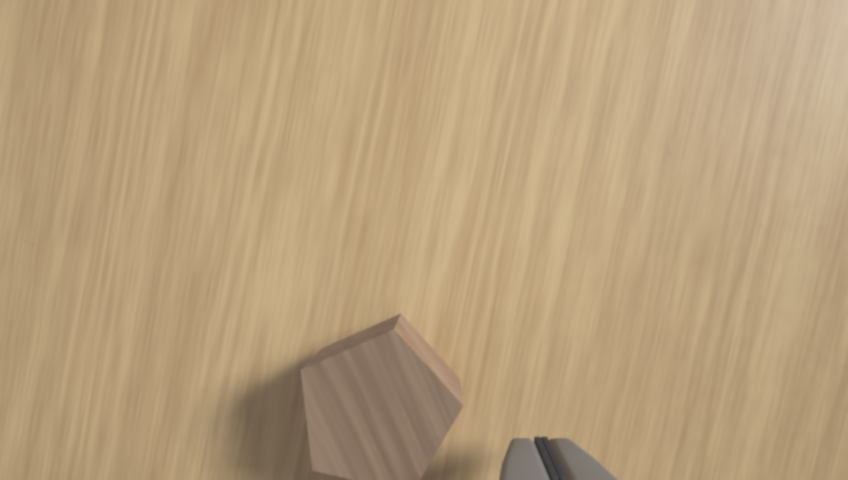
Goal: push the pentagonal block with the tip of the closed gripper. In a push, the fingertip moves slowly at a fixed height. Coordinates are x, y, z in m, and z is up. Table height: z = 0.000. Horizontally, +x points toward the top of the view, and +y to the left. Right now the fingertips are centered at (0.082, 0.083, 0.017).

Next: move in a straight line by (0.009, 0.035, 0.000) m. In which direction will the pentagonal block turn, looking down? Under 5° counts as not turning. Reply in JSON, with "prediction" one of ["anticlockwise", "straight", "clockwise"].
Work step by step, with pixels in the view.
The push goes from (540, 448) to (427, 417).
In the view, it goes mostly left.
The center of mass is at (381, 398). Projected to the push's height, it's at (379, 403).
The push's line passes through the center of mass.
Pushing left, through the center of mass, slides it with almost no turn.
Answer: {"prediction": "straight"}

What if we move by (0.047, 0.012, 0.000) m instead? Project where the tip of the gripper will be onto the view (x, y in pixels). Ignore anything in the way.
(504, 296)

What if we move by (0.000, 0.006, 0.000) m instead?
(520, 448)
